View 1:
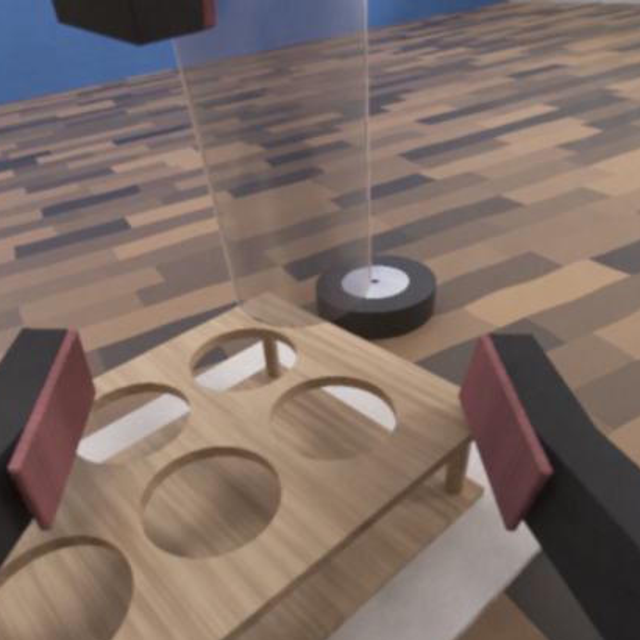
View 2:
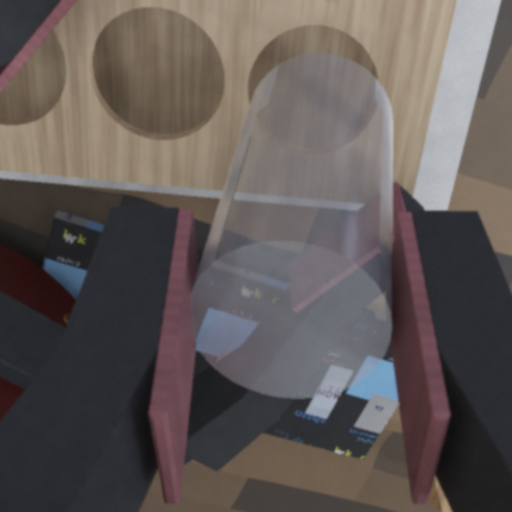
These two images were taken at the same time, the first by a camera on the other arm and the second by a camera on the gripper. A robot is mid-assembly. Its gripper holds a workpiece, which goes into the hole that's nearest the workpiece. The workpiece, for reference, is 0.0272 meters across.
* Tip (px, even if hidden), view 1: [302, 287]
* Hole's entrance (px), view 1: [331, 414]
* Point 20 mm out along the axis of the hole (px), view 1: [327, 342]
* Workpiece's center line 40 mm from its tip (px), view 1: [272, 57]
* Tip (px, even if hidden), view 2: [320, 122]
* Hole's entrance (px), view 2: [313, 92]
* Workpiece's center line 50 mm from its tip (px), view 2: [295, 280]
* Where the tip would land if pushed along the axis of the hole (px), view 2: [314, 66]
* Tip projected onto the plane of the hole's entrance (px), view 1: [313, 404]
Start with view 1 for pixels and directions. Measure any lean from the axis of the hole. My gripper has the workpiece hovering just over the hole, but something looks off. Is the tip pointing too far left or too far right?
Too far right.
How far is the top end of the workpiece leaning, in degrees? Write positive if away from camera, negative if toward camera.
-7.0°
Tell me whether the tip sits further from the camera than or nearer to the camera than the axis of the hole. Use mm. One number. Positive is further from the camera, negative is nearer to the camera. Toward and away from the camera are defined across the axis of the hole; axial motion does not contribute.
4.2
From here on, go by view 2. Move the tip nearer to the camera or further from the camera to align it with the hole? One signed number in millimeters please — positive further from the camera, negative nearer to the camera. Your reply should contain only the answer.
5.8
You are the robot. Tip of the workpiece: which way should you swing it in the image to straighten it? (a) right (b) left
b
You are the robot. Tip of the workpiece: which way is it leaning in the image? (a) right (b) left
a
